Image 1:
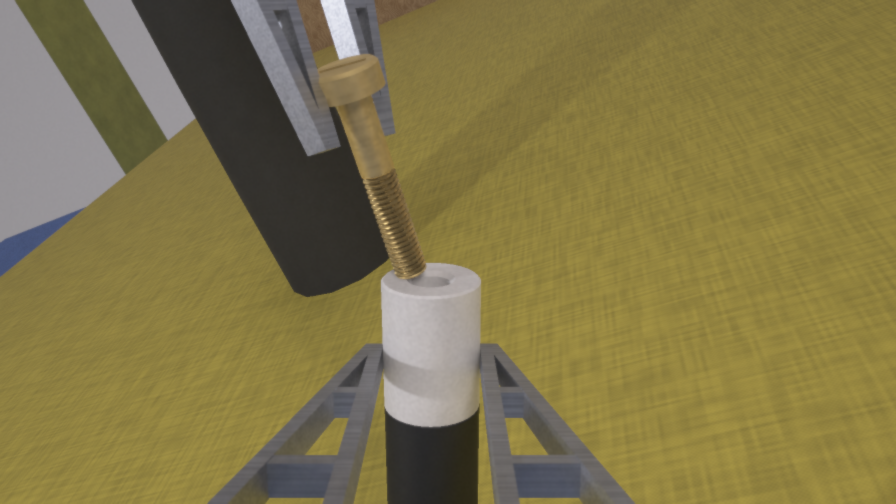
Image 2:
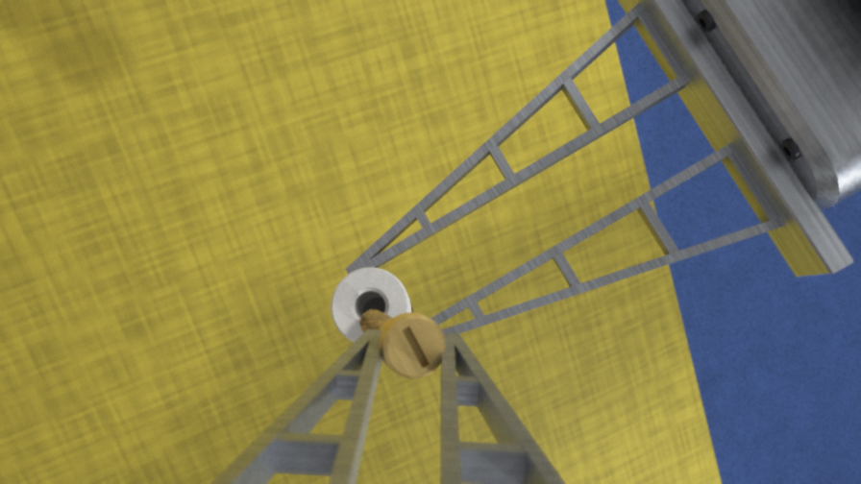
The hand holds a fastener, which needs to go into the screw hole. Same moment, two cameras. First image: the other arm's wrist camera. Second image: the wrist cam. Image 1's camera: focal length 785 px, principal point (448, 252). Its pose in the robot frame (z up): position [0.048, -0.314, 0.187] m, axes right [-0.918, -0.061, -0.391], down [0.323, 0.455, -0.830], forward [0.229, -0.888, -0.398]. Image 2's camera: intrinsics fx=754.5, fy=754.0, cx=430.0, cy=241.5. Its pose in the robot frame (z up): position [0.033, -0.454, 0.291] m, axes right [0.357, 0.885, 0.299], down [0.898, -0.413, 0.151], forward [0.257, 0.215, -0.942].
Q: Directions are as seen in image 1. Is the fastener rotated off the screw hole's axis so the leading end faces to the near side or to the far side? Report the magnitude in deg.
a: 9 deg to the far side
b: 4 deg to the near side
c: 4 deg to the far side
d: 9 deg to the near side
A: a
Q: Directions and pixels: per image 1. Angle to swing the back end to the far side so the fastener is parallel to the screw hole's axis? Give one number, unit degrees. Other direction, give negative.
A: 9
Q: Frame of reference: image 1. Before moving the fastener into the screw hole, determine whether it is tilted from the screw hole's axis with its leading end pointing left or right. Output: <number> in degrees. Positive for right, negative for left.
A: 16
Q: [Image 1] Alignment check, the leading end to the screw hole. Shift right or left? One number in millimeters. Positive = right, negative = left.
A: 3
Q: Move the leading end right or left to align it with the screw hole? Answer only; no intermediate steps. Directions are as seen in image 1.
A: Right
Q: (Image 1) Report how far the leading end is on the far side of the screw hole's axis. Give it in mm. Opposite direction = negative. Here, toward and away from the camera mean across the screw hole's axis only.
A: 1
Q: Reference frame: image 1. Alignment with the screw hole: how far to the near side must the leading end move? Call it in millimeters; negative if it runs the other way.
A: 1
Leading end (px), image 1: (411, 270)
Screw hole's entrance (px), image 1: (431, 278)
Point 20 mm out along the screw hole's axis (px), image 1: (430, 167)
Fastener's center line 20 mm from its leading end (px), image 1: (377, 170)
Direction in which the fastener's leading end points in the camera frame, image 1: [0.26, 0.85, 0.45]
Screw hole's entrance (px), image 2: (369, 306)
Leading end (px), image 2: (372, 322)
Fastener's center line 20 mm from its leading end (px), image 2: (392, 334)
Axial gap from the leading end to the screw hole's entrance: 1 mm
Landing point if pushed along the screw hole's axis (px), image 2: (372, 322)
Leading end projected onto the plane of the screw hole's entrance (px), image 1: (411, 276)
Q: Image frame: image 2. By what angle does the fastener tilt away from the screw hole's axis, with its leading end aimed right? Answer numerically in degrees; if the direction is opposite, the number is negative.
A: -16
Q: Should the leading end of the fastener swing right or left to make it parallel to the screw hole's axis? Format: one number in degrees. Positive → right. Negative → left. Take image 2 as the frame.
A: 16
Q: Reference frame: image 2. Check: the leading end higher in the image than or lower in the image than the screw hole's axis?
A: Lower
